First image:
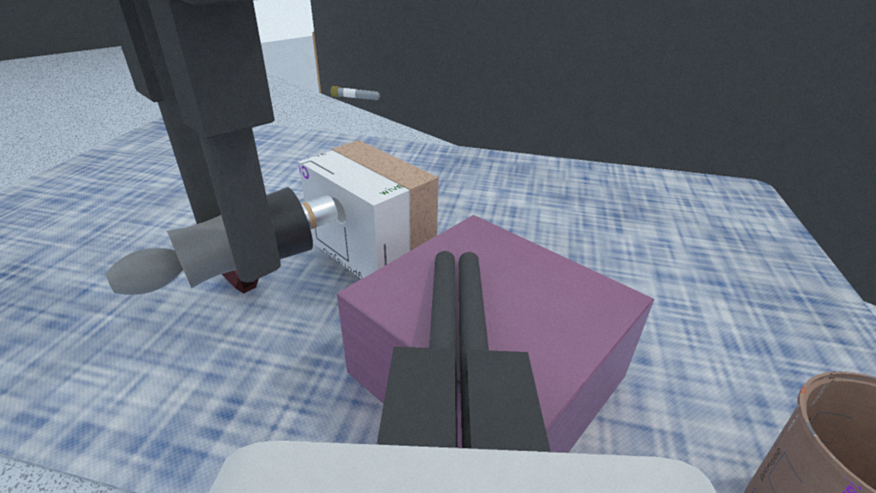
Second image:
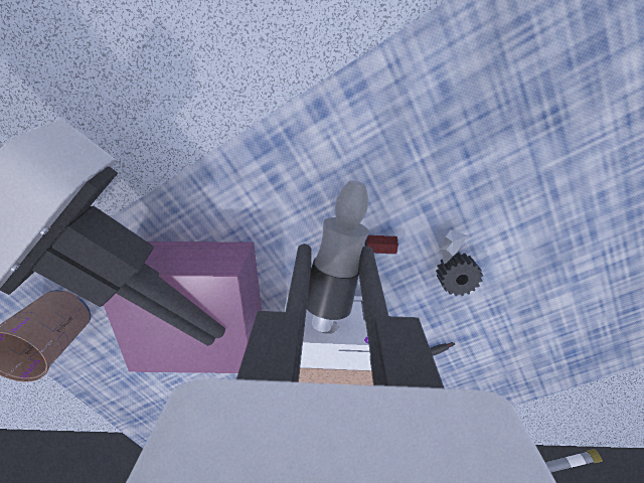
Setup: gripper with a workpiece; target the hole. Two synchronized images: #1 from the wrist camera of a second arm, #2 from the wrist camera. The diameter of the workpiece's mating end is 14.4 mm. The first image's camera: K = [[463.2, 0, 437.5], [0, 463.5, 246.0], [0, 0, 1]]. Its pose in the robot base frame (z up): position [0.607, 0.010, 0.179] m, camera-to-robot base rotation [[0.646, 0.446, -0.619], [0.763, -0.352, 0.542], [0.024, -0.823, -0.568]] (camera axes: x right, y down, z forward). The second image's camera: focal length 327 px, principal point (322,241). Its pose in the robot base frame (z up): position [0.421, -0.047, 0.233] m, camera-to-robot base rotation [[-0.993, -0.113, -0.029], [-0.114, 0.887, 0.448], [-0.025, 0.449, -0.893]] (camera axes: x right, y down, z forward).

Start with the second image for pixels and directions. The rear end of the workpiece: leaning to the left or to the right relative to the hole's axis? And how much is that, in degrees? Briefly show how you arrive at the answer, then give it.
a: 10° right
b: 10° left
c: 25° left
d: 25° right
Tip at (321,325)
50 mm back along its center line: (336,264)
If it were straight, that would be at (323,264)
The difference has a component of 12.9 px to the right
At about 1.56 px/mm, that's 12.9 / 1.56 = 8.3 mm
Its rear end leans asin(8.3 / 50) = 10° that way, so its tip points to the left
Answer: a
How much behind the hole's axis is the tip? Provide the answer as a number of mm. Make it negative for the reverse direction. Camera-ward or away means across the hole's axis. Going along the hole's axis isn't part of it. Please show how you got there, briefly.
The second image: tip at (321,325), hole at (327,326)
The first image: tip at (332,207), hole at (337,210)
Let g be the gap along the axis, d the offset away from the second image's camera, and s the offset to the right in the second image
s ≈ -4.4 mm
In the second image it looks 0.2 mm out along the axis: 0.75 g + 0.66 d + 0.01 s = 0.2
In the first image it looks -2.6 mm across the axis (down is positive): 0.82 d - 0.57 s = -2.6
Solving: g = 5.8 mm, d = -6.2 mm
Answer: -6.2
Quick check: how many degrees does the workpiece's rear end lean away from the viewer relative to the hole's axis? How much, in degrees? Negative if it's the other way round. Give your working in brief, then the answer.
If it were straight, the workpiece would be seen about 49° from end-on
It's seen about 52° from end-on
Its rear end leans 52 - 49 = 3° away from the viewer, so its tip points toward the viewer
Answer: 3
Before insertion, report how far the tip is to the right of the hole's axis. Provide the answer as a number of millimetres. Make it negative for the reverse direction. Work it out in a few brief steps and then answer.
Tip at (321,325), hole at (327,326)
Gap along the axis ≈ 5.7 mm
Pushed straight in, it lands at (321,331)
Its miss has a component of 6.1 px to the left
Scale that way ≈ 1.39 px/mm
Offset = 6.1 / 1.39 = 4.4 mm
Answer: -4.4
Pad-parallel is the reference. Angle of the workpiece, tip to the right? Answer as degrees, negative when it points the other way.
-10
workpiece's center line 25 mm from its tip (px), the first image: (287,223)
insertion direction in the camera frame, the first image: [0.71, -0.39, 0.59]
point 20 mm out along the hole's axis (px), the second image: (328,304)
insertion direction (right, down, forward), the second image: [-0.03, 0.89, 0.45]
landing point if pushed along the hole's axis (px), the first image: (341,204)
